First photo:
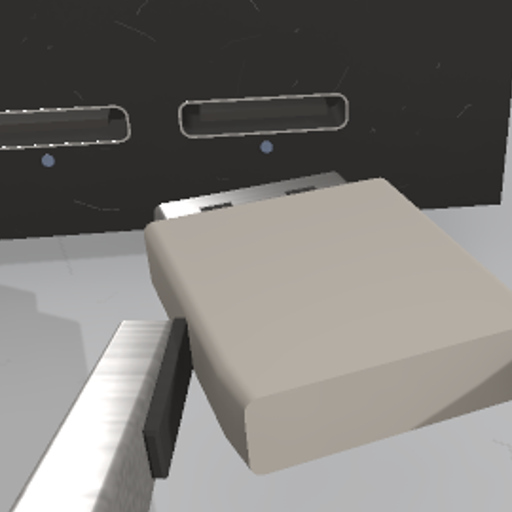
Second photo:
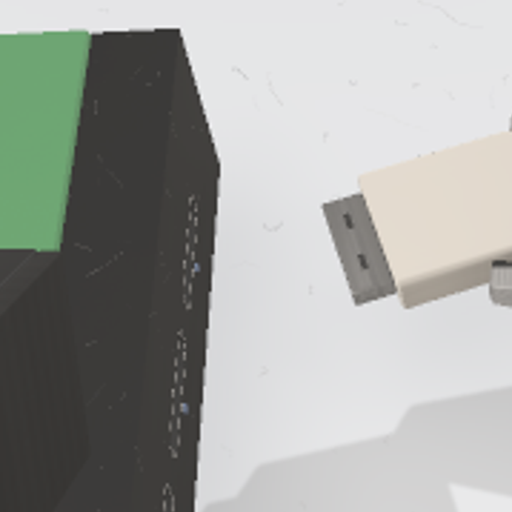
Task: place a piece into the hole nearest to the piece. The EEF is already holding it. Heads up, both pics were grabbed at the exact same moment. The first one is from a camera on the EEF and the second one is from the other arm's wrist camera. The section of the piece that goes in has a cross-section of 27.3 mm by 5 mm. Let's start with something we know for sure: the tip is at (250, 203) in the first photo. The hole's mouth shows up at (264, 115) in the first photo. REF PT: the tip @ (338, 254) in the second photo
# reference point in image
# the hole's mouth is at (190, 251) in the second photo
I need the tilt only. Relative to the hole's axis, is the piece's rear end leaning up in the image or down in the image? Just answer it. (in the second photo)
Up

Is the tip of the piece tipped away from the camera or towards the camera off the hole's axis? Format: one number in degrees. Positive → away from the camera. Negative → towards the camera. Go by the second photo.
-8

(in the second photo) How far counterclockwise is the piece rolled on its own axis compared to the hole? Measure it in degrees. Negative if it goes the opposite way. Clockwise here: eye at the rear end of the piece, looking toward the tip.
0

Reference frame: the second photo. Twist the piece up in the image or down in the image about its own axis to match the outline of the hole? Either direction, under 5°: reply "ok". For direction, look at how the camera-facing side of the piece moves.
ok

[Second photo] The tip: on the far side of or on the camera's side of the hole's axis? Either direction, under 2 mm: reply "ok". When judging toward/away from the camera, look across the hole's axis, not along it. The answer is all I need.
Camera's side

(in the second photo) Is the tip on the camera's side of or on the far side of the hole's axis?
Camera's side
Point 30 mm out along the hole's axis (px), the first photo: (276, 196)
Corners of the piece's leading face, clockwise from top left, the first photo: (152, 204), (339, 169), (340, 201), (157, 238)
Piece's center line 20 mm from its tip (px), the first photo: (300, 266)
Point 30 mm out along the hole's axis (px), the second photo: (328, 243)
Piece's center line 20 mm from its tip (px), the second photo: (426, 227)
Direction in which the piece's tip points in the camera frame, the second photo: [-0.94, 0.31, -0.14]
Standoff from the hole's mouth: 32 mm
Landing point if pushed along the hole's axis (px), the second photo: (188, 263)
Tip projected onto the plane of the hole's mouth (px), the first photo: (242, 114)
